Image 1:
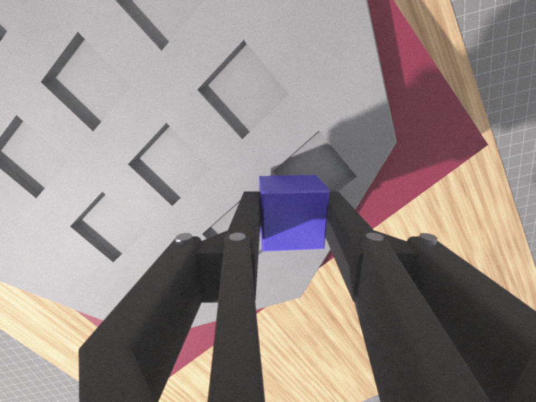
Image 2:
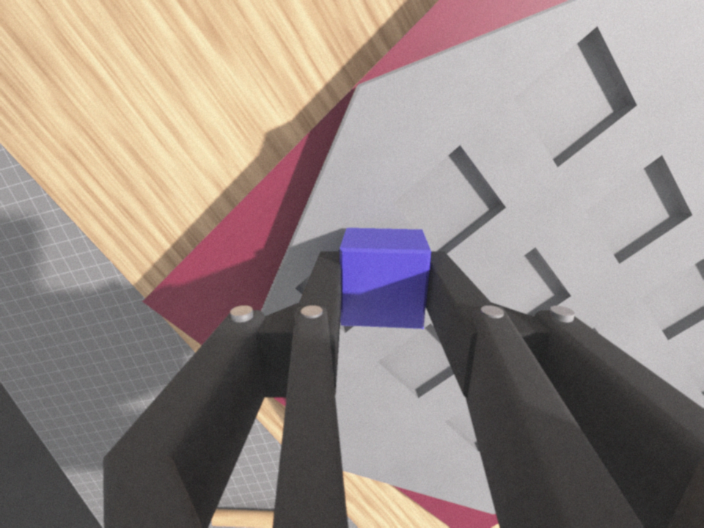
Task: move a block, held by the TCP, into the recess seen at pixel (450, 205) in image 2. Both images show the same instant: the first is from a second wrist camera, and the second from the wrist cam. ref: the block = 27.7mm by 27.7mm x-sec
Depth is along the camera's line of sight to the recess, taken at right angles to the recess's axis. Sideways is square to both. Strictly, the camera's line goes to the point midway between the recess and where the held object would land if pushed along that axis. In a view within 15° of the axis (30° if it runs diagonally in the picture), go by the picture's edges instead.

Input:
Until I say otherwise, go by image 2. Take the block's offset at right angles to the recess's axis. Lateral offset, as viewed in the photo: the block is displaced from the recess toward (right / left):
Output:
Left
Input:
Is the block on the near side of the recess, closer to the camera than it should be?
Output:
No
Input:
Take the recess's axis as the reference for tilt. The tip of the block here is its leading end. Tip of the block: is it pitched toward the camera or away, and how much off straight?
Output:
Away, 5.4°
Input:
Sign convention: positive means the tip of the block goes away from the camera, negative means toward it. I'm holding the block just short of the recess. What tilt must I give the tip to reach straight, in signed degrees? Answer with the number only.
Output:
-5.4
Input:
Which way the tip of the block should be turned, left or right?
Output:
It should be turned to the left.
